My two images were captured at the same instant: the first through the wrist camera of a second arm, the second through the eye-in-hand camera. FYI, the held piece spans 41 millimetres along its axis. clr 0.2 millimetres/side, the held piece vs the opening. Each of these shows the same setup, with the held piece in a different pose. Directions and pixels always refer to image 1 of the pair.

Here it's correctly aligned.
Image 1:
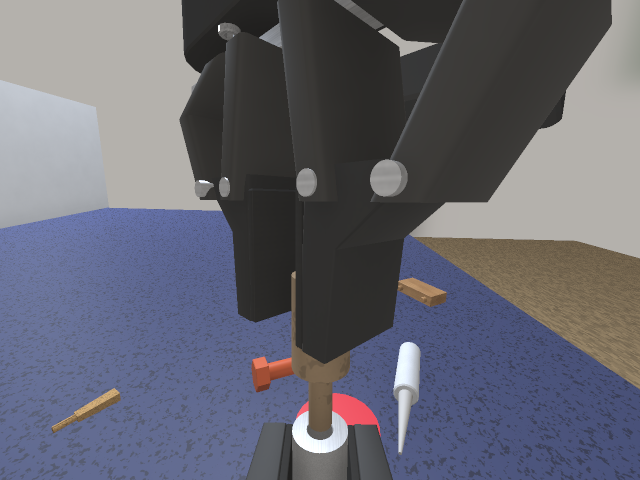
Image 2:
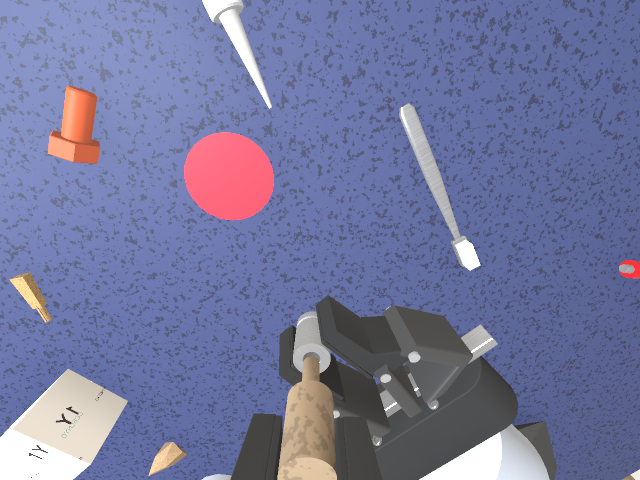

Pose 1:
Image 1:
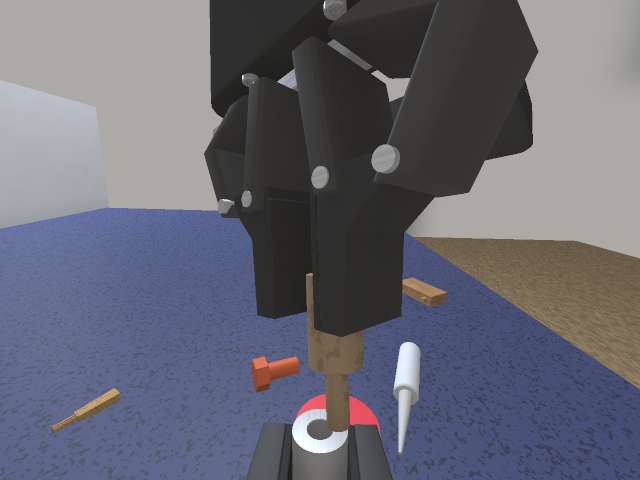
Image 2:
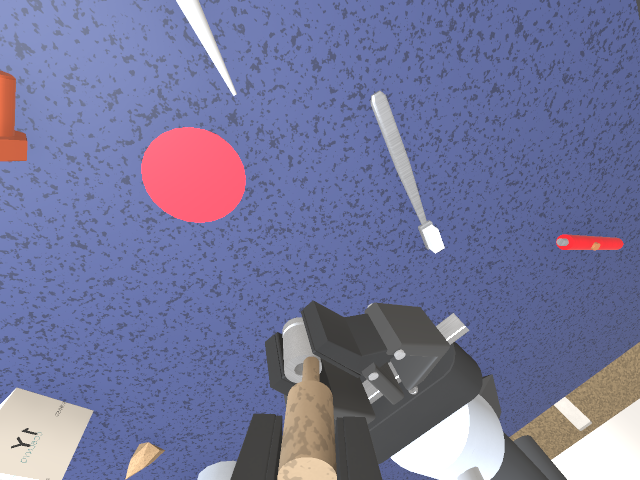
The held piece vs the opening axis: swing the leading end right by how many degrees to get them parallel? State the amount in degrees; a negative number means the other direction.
-3
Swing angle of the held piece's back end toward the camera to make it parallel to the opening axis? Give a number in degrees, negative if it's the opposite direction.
10
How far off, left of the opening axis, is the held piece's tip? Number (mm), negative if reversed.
-4.9
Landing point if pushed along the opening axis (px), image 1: (338, 427)

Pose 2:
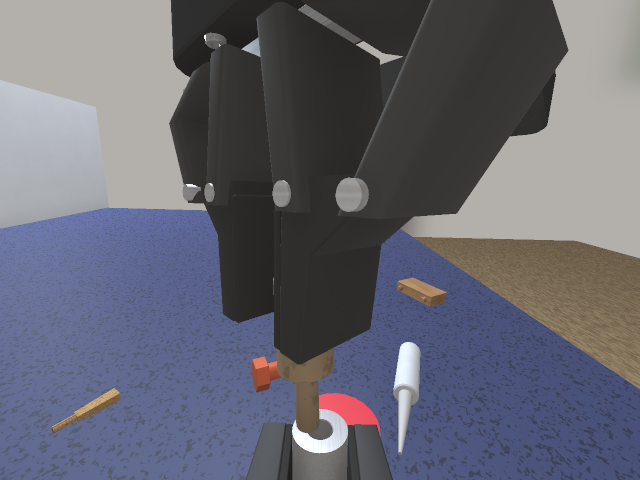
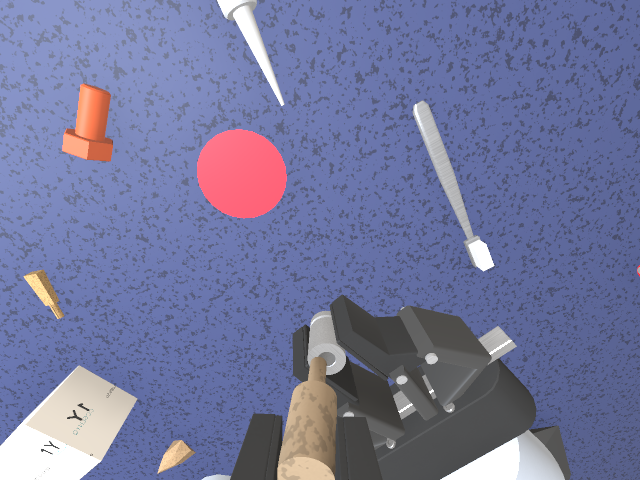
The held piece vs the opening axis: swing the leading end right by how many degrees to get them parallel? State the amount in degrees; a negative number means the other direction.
-2
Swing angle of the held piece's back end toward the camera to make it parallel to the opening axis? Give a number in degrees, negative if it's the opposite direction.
3
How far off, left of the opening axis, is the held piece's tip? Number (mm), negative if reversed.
3.3
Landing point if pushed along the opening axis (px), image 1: (308, 425)
